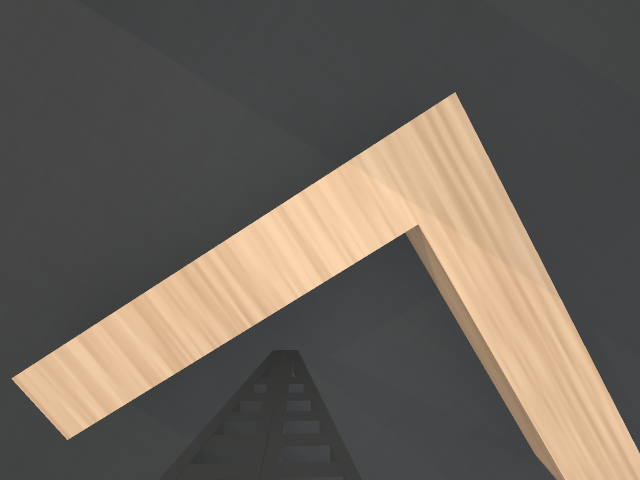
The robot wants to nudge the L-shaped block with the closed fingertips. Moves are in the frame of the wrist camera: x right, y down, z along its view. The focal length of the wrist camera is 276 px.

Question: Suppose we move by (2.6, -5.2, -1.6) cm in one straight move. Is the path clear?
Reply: No.

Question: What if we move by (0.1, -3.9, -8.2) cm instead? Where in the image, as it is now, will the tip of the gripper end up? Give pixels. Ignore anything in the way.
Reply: (61, 258)

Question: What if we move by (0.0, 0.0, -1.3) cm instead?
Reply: (280, 373)

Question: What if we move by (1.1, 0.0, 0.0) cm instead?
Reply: (318, 354)
